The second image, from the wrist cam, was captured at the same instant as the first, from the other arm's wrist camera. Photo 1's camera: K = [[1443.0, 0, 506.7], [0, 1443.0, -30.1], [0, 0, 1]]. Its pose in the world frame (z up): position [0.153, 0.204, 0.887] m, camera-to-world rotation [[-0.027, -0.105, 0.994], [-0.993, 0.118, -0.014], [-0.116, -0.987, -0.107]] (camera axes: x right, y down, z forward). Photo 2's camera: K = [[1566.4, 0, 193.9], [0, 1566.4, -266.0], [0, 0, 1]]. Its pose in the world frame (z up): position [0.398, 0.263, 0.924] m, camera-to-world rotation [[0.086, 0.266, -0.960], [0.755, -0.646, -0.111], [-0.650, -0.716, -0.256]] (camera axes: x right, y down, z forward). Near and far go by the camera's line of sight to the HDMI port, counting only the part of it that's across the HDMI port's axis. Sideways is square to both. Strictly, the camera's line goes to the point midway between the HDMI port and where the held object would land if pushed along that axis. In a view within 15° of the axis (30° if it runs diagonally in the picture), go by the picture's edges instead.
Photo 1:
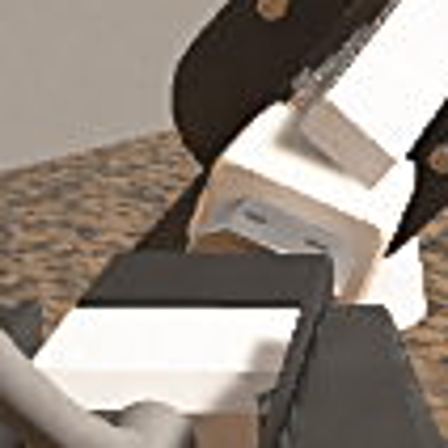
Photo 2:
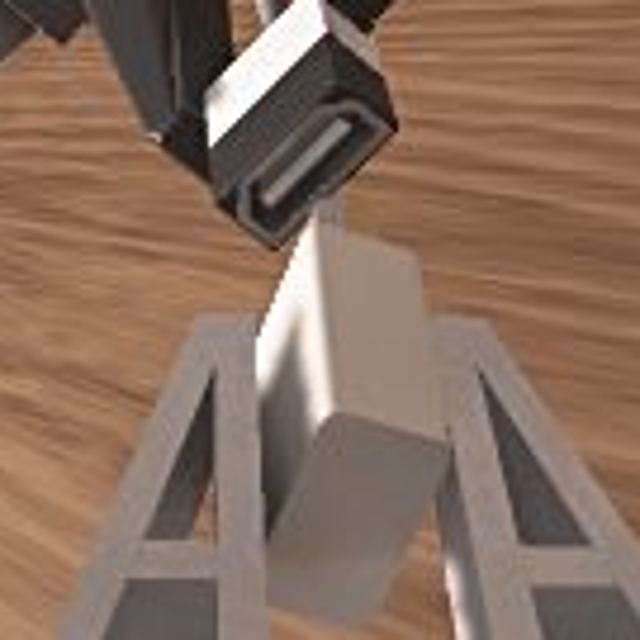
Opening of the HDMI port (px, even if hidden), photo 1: (224, 300)
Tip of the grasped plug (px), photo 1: (266, 269)
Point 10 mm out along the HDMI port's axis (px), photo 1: (247, 256)
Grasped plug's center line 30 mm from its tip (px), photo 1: (328, 171)
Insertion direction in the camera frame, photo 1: [-0.01, 0.16, -0.99]
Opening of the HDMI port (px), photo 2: (305, 167)
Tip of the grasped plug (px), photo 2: (319, 255)
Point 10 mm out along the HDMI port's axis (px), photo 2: (315, 226)
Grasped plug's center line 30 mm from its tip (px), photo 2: (347, 520)
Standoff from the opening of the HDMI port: 1.1 cm
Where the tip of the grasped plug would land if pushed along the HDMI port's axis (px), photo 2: (308, 187)
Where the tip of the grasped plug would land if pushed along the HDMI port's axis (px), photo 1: (242, 319)
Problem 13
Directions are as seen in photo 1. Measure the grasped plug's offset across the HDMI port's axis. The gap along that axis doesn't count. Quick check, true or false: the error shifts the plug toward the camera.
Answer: False
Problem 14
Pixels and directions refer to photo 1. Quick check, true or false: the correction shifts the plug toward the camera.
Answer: True
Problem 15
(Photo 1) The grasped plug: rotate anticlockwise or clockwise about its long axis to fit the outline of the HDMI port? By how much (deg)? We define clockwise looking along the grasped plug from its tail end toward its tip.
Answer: Clockwise, 23.2°
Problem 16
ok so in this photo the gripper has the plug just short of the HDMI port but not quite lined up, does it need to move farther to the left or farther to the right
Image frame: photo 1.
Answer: farther to the left
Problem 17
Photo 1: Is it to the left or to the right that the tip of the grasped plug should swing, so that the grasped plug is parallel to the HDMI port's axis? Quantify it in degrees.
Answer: Right, 3.1°
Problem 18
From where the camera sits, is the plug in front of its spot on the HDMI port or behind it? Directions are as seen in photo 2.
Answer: behind
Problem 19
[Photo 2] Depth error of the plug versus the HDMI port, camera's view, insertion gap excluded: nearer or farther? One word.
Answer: farther
